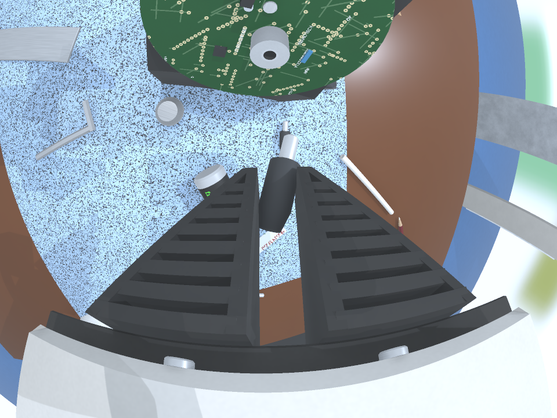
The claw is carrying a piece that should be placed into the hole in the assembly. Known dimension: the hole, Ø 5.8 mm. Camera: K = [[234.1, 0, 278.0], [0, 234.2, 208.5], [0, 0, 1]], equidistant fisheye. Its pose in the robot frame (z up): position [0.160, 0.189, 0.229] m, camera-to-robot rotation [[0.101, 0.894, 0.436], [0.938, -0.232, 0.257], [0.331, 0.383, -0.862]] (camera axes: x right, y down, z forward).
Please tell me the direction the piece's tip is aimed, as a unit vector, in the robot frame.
[-0.74, 0.48, -0.47]

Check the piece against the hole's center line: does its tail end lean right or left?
Left

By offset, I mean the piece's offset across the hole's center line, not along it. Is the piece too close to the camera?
No.

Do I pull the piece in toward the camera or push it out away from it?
Pull it in toward the camera, 1.1 mm.

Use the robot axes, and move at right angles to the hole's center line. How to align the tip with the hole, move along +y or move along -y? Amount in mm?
-y, 7.1 mm

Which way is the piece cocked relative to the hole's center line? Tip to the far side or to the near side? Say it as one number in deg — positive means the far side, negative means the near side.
1

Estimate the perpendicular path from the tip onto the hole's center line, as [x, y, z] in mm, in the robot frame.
[-1.1, -7.1, -1.6]

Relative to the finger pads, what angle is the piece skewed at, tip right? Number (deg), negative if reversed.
14

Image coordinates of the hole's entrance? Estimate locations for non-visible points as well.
(269, 55)

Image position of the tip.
(291, 136)

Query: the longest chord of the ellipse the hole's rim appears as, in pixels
13 px

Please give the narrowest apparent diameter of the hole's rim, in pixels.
9 px

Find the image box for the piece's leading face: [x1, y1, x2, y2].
[286, 134, 296, 139]

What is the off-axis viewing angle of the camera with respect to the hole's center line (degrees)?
40 degrees

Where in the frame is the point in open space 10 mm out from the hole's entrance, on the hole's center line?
(269, 69)

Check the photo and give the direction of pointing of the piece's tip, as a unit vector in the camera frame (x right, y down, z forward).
[0.22, -0.95, 0.21]

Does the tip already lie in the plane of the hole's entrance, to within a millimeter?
No

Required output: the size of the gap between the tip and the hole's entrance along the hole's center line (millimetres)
43.7 mm

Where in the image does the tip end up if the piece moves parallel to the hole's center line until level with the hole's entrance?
(286, 56)

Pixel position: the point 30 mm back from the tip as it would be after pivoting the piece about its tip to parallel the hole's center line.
(295, 220)
